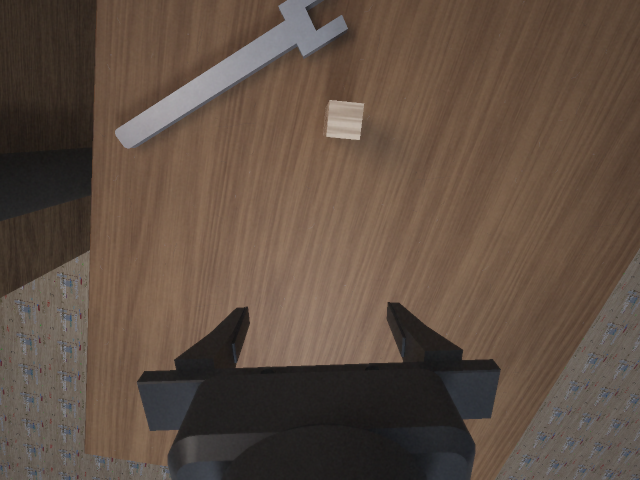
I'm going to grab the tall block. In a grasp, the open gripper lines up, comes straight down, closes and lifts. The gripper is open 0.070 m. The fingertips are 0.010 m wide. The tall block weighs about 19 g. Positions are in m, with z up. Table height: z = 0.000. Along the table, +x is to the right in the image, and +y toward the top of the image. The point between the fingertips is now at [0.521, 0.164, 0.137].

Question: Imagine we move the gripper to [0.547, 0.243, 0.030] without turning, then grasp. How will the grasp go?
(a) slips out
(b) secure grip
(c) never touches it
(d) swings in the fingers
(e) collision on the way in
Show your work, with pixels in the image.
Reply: Open fingertips: [302, 144] and [395, 141]
Their height above the table: 0.030 m
Way in: clear.
The fingers overlap it by 0.038 m from their tips.
Width at the pads: 0.020 m
Once gripped, the pads press on it about 20° from head-on.
Weight: about 19 g
Center of mass: [340, 122], 0.011 m horizontally from the middle of where it's gripped
The pads can hold that.
Answer: b

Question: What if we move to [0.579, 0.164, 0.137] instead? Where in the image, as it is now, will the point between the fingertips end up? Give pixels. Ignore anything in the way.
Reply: [431, 311]

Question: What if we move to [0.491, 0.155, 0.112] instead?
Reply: [266, 302]

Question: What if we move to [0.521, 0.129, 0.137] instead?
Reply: [318, 368]

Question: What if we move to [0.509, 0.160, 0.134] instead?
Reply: [294, 315]
